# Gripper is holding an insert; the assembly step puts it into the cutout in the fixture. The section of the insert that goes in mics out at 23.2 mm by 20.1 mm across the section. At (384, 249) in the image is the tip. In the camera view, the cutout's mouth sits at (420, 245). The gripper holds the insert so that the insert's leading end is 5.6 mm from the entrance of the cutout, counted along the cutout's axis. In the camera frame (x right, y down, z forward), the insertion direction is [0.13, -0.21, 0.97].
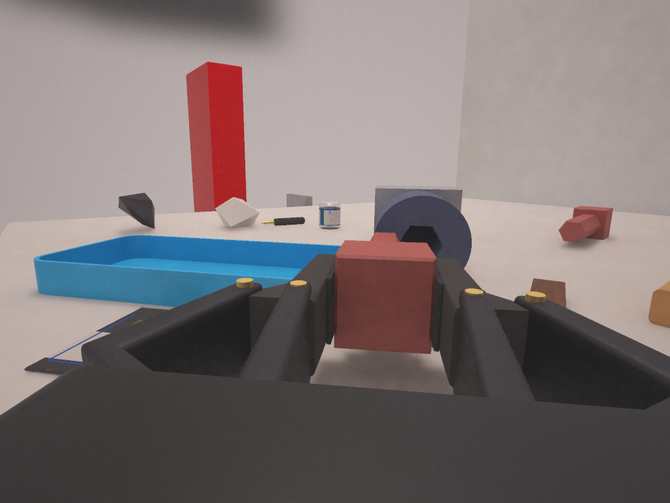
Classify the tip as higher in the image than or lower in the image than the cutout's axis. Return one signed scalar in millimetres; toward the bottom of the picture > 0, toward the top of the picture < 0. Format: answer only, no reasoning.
1.7

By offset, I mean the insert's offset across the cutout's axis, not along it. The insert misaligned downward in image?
Yes

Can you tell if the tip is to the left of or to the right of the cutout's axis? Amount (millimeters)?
21.3 mm left

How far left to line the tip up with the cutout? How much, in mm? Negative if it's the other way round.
-21.3

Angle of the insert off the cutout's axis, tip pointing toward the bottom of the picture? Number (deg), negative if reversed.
2

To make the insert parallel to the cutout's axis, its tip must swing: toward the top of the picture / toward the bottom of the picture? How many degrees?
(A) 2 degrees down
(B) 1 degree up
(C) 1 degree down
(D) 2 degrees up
D
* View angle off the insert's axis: 10 degrees
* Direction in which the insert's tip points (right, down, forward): [0.12, -0.17, 0.98]
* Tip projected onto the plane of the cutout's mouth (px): (384, 247)
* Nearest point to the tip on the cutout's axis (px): (421, 247)
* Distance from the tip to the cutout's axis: 21.4 mm
